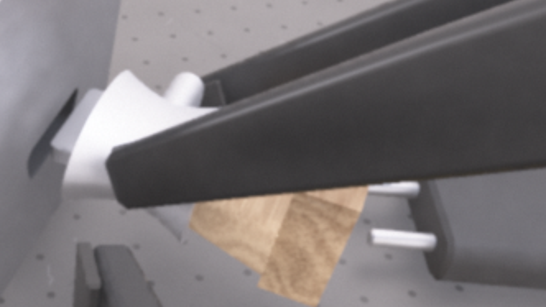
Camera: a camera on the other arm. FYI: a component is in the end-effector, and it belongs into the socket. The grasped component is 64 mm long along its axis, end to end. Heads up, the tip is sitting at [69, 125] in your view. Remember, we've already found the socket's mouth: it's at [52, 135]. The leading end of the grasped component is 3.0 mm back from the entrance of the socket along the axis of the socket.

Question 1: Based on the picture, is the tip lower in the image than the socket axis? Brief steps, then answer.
Tip at [69, 125], socket at [52, 135]
Gap along the axis ≈ 3.0 mm
Pushed straight in, it lands at [57, 121]
Its miss has a component of 15.4 px up in the image
Scale that way ≈ 4.4 px/mm
Offset = 15.4 / 4.4 = 3.5 mm
Answer: No
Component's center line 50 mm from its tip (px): [285, 197]
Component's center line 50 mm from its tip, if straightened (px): [285, 197]
